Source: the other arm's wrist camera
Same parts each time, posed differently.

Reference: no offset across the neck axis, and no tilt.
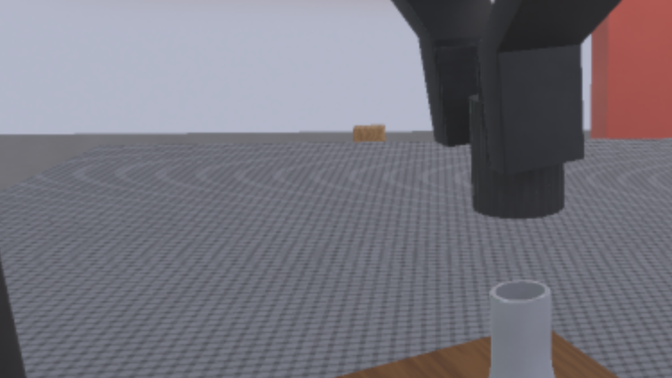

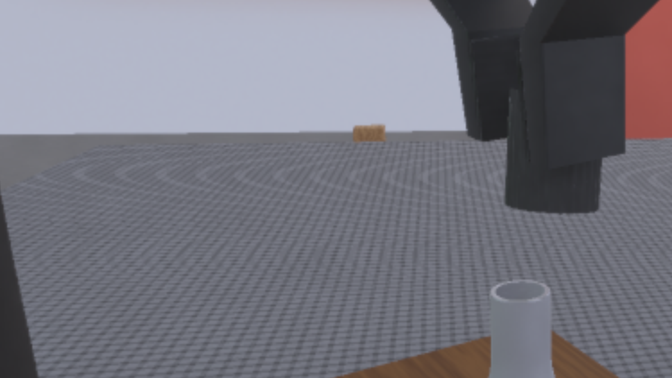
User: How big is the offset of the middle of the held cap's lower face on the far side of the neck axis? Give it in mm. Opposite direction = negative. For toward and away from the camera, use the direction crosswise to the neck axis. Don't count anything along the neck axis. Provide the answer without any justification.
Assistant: -8.1

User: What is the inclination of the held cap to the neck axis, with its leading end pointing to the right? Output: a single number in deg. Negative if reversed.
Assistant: -3
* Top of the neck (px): (520, 290)

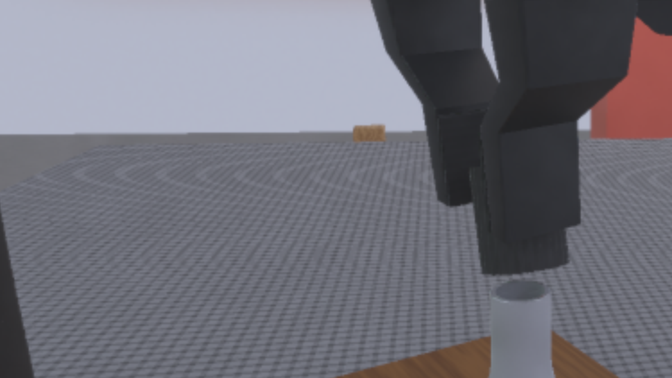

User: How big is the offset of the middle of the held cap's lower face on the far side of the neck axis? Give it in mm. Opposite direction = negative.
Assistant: 1.5

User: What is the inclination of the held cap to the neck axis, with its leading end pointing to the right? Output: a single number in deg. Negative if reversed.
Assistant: 6
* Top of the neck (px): (520, 290)

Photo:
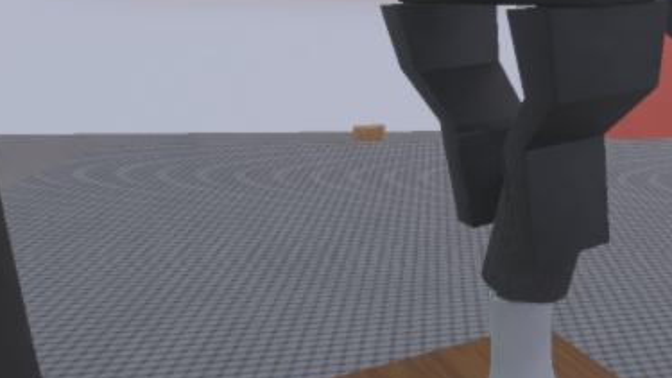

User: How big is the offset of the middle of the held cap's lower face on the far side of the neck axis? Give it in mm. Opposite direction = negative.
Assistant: -1.4

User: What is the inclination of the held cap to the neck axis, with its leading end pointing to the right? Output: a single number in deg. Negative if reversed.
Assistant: -14
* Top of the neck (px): (520, 290)

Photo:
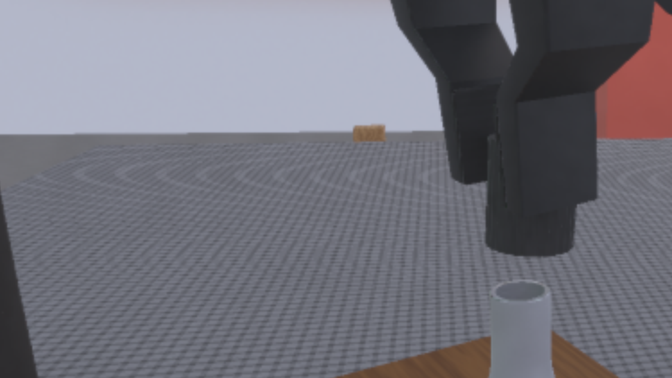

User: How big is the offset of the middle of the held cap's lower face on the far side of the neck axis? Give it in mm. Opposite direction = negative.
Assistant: 1.2

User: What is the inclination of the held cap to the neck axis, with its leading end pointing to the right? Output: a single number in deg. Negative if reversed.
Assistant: -4
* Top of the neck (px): (520, 290)

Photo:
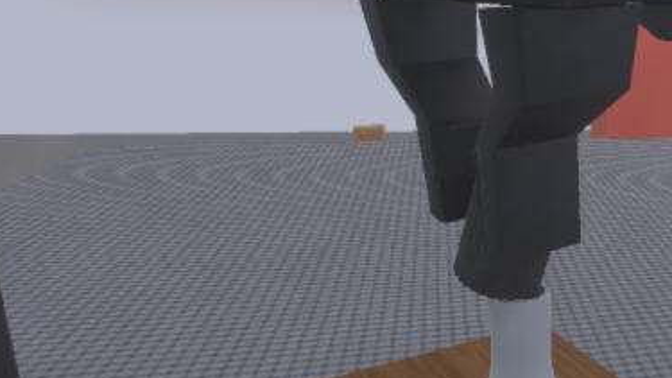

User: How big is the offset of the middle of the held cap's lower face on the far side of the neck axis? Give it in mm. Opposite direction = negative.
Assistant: 2.1

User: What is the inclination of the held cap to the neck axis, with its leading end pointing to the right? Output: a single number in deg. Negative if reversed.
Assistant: -15
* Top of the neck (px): (520, 290)
